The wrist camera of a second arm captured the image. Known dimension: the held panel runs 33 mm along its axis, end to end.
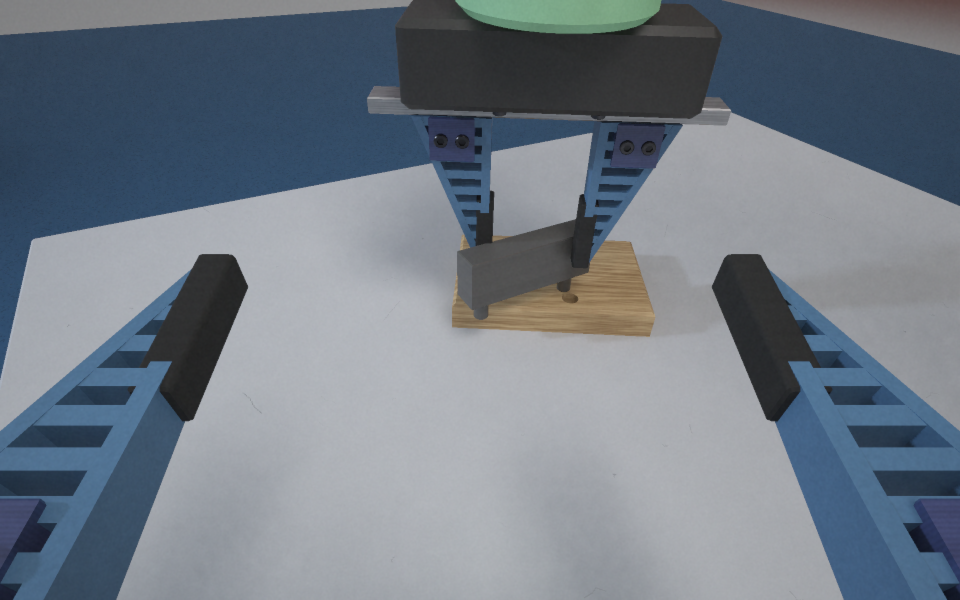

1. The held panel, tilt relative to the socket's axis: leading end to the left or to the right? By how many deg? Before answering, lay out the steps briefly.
Leading end at (523, 302)
30 mm back along its center line: (527, 247)
If it were straight, that would be at (528, 248)
The difference has a component of 0.9 px to the left
At about 2.29 px/mm, that's 0.9 / 2.29 = 0.4 mm
Its upper end leans asin(0.4 / 30) = 1° that way, so its leading end points to the right
=> right, 1 degree
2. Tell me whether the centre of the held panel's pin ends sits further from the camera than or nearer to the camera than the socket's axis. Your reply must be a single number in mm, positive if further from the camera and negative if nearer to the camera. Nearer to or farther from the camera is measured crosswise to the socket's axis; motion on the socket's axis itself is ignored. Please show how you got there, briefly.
Leading end at (523, 302), socket at (521, 296)
Gap along the axis ≈ 0.5 mm
Pushed straight in, it lands at (523, 302)
Its miss has a component of 6.7 px nearer to the camera
Scale that way ≈ 1.29 px/mm
Offset = 6.7 / 1.29 = 5.2 mm
=> -5.2
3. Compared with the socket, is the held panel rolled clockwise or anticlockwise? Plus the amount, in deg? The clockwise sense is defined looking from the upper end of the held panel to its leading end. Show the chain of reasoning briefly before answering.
Across its leading end, its midline runs from (474, 318) to (568, 287)
Matched to the socket, that would run from (468, 300) to (579, 304)
So it's rolled about 32° anticlockwise
=> anticlockwise, 32 degrees
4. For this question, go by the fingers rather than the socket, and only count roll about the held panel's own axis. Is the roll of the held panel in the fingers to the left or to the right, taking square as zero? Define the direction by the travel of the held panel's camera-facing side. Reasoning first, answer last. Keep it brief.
Across its leading end, its midline runs from (474, 318) to (568, 287)
Square in the fingers, that would run from (468, 299) to (579, 304)
So it's rolled about 32° to the right
=> right
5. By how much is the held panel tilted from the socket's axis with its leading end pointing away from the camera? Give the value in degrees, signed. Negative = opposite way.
-2
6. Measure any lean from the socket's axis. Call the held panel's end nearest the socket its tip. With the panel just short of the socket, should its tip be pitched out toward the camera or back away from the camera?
Back away from the camera
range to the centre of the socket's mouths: 26.1 cm
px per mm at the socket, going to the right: 2.1
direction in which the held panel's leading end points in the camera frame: [-0.01, 0.81, 0.59]
